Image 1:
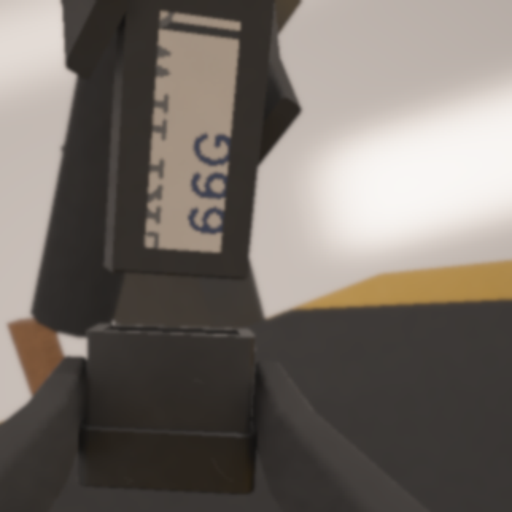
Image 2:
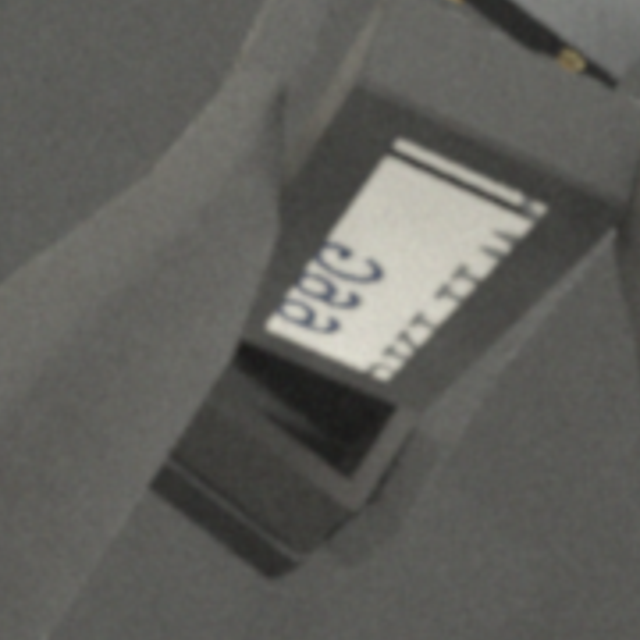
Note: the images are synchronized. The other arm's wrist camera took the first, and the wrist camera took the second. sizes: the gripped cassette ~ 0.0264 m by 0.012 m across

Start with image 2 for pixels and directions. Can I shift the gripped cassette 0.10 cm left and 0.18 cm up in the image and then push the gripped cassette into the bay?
No. That move goes the wrong way. Swing the gripped cassette's tail end 3° down in the image, pivoting on its tip. Twist it 15° clockwise, as seen from its tail end. Move the gripped cassette 0.10 cm left and 0.18 cm down in the image. Then guide it straight in.
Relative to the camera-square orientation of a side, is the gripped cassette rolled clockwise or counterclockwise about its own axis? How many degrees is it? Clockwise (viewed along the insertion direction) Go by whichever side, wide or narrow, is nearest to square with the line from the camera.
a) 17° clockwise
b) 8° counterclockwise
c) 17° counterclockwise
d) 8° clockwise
c
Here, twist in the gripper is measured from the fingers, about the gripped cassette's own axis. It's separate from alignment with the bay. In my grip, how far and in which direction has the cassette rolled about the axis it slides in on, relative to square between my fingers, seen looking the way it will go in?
11° clockwise
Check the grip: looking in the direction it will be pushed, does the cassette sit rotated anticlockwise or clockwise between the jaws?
It sits rotated clockwise between the jaws.
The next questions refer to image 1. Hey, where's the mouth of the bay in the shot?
(172, 330)
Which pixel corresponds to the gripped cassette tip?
(173, 274)
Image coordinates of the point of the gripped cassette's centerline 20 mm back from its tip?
(181, 169)
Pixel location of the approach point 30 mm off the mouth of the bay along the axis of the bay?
(177, 177)
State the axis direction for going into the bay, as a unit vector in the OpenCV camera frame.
[-0.03, 0.99, 0.16]
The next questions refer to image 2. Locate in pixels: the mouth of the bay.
(287, 372)
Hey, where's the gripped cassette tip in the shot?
(327, 326)
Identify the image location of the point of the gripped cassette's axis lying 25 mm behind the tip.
(407, 225)
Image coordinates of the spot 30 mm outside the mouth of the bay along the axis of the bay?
(378, 276)
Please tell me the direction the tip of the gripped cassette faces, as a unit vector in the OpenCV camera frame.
[-0.37, 0.50, 0.78]
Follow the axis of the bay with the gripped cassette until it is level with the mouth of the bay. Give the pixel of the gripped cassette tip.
(296, 359)
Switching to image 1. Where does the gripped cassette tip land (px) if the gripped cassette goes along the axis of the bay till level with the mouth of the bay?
(172, 330)
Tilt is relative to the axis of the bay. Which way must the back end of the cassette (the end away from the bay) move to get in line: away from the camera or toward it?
Away from the camera
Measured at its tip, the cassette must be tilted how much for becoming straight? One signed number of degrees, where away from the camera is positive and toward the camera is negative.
-2°
